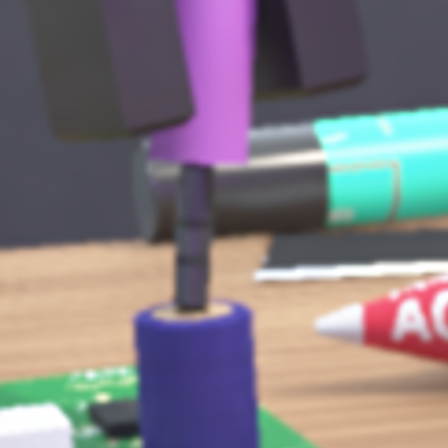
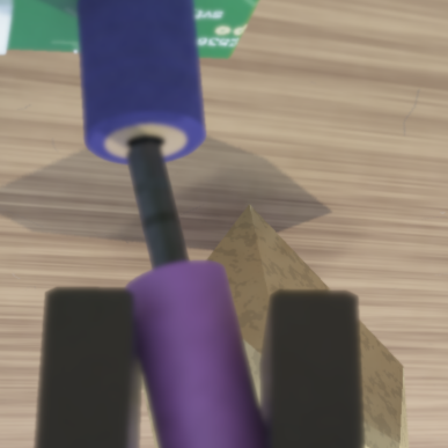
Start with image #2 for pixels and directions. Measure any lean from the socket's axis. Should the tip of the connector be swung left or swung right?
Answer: It should be swung right.
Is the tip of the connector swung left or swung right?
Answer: It's swung left.
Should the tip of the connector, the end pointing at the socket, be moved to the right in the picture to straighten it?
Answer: Yes
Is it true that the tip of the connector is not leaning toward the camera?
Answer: Yes
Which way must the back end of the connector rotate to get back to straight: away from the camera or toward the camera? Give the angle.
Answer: Away from the camera, 2.0°
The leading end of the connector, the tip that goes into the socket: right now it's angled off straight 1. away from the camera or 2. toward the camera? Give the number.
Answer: 1
